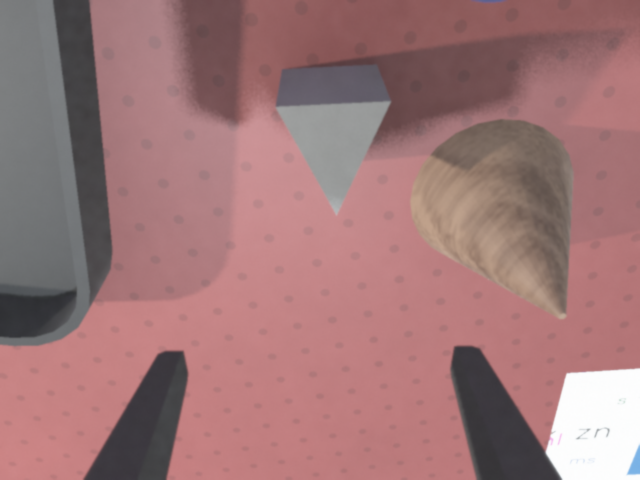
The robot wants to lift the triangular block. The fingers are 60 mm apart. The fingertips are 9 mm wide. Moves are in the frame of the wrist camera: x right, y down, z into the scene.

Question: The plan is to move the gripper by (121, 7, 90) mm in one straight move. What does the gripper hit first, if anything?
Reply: Nothing
